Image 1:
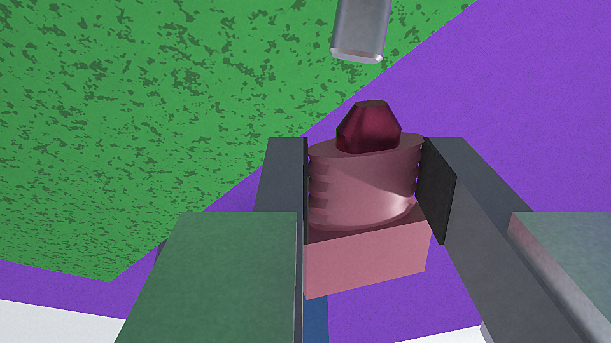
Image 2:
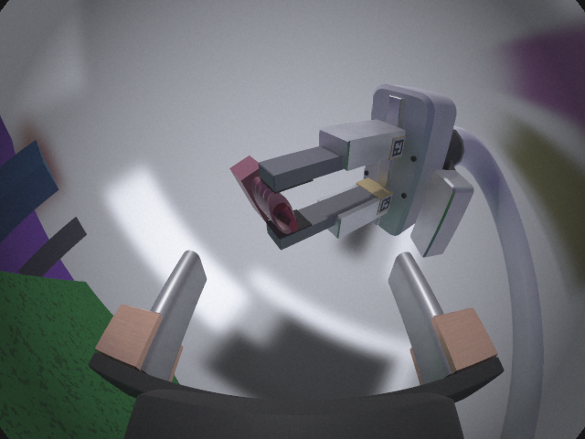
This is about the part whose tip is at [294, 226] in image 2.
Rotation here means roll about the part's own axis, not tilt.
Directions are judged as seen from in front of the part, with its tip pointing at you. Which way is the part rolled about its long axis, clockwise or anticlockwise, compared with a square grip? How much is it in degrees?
anticlockwise, 18°
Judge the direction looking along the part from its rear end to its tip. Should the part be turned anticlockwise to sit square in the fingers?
yes
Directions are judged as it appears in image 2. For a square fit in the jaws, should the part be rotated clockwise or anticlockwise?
clockwise
